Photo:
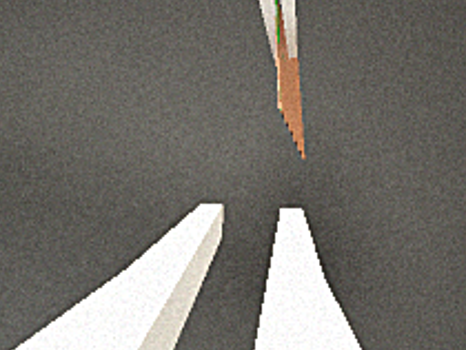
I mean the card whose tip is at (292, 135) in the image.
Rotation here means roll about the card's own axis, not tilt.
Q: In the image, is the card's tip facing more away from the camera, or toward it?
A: toward
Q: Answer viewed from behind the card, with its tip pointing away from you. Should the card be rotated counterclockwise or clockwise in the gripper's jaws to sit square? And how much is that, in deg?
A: counterclockwise, 9°
